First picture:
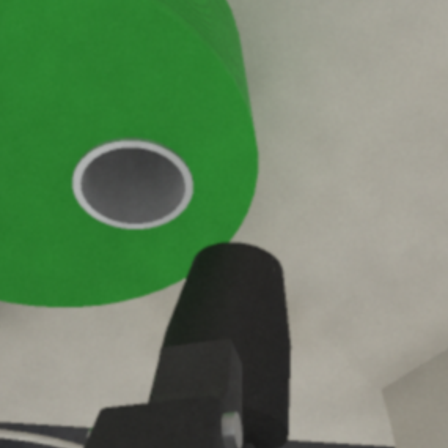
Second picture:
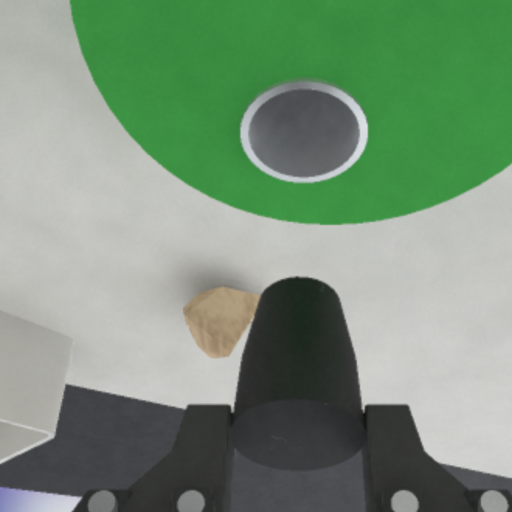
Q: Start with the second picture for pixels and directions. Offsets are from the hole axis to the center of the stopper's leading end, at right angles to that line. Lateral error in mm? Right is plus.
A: -1 mm
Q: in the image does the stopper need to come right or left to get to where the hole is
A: right
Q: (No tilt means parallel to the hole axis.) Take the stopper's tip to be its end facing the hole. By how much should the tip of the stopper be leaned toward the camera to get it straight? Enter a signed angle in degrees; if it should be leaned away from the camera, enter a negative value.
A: 12°
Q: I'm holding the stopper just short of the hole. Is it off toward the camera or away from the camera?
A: It's off away from the camera.
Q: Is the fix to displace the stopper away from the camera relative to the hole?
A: No
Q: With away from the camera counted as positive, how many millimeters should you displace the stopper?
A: -23 mm
